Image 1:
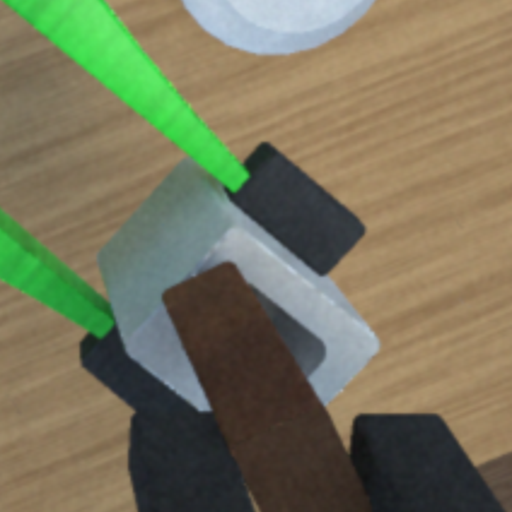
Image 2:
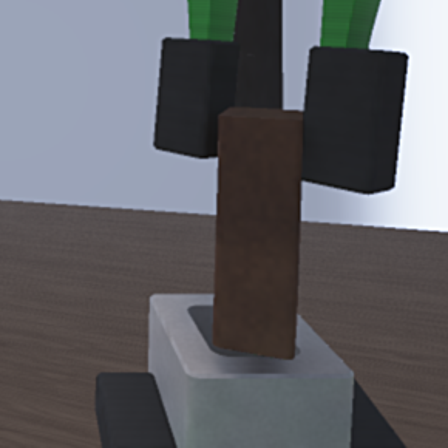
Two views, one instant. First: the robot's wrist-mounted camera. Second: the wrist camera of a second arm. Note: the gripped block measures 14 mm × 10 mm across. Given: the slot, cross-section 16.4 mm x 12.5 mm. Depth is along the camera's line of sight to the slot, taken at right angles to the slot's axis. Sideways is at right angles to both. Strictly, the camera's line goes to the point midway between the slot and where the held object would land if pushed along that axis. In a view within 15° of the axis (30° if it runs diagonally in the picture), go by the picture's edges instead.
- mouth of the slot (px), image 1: [253, 347]
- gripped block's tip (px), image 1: [217, 321]
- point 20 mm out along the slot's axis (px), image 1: [305, 440]
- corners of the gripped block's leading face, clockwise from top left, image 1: [158, 292], [232, 257], [276, 349], [203, 383]
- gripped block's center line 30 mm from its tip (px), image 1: [303, 482]
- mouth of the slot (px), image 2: [240, 328]
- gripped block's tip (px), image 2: [256, 333]
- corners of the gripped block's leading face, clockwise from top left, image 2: [223, 309], [297, 320], [294, 361], [210, 346]
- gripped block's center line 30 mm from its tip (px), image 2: [263, 113]
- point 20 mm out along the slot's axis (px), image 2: [244, 196]
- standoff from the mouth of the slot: 3.1 mm
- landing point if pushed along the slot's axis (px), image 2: [255, 354]
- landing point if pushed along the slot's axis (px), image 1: [211, 309]

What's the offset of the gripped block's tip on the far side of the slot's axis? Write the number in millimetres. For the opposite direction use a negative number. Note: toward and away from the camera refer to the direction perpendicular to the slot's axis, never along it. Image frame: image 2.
-7.3

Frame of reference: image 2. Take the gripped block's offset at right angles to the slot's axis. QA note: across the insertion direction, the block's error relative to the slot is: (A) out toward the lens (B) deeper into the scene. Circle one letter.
A

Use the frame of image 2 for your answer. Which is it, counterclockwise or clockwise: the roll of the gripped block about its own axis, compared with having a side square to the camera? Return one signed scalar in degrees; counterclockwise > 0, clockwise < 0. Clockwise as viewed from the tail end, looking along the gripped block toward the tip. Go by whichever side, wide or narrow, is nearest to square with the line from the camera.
-3.5

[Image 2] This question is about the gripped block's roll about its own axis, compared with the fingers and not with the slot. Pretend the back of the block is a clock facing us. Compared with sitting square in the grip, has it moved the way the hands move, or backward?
It has moved backward, 27.1°.

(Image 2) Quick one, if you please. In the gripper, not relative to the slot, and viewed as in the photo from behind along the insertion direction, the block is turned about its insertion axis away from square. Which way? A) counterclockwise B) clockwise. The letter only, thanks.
A

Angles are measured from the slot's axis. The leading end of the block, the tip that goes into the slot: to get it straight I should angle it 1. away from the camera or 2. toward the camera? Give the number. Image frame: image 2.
1

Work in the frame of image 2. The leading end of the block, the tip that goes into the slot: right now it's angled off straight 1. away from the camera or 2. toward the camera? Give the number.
2

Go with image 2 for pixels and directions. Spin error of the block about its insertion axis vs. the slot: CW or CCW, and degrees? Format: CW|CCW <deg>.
CW 23.9

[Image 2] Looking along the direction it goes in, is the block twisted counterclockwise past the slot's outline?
No.
